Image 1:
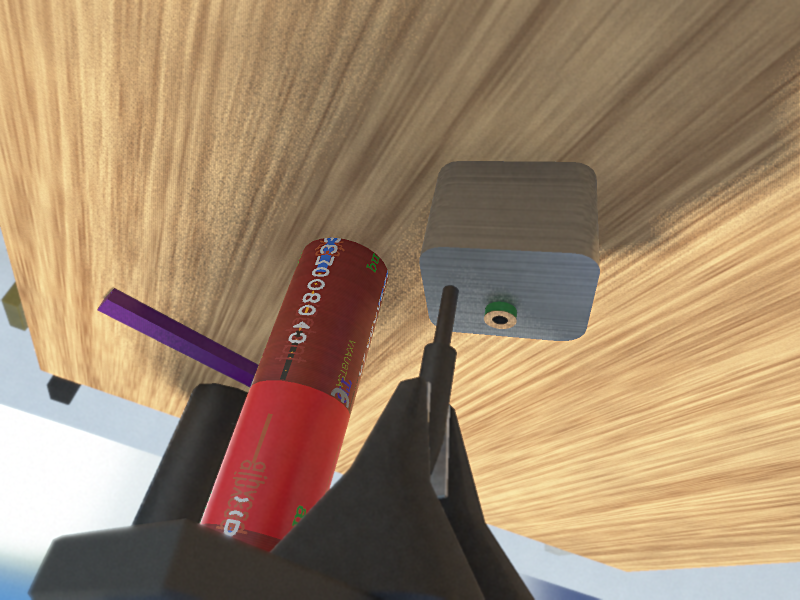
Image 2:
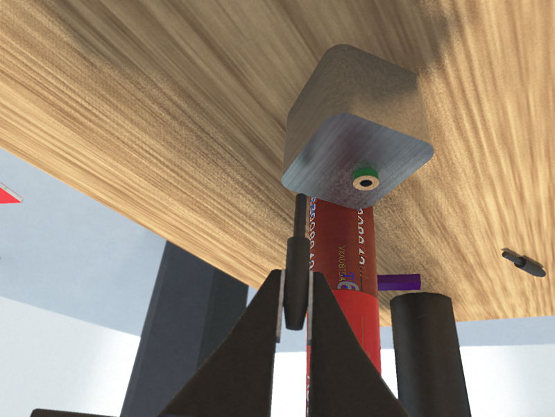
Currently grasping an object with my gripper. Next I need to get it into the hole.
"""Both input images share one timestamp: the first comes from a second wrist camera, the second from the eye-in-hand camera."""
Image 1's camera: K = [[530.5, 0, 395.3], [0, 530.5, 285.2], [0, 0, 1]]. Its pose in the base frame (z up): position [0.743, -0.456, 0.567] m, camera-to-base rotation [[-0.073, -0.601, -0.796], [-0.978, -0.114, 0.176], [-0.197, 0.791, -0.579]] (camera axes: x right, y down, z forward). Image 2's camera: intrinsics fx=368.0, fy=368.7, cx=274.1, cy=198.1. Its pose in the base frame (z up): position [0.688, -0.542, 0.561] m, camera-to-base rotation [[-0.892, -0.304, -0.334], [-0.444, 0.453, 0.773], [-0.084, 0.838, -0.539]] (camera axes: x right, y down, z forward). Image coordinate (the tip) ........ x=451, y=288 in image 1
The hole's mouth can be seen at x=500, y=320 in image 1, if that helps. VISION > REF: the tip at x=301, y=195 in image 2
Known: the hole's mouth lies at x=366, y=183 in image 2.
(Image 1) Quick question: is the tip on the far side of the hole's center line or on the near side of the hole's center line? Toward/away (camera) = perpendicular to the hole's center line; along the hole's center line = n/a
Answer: Near side

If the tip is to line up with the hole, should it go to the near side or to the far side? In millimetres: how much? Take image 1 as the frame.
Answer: Far side, 17.8 mm
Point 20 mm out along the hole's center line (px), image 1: x=493, y=385
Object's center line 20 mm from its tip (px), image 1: x=439, y=358
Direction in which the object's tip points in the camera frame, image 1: [0.20, -0.79, 0.58]
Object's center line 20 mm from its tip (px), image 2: x=298, y=247
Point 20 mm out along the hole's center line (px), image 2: x=369, y=234
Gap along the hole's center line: 4.6 mm
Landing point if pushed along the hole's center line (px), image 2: x=301, y=184
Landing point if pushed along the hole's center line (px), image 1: x=453, y=273
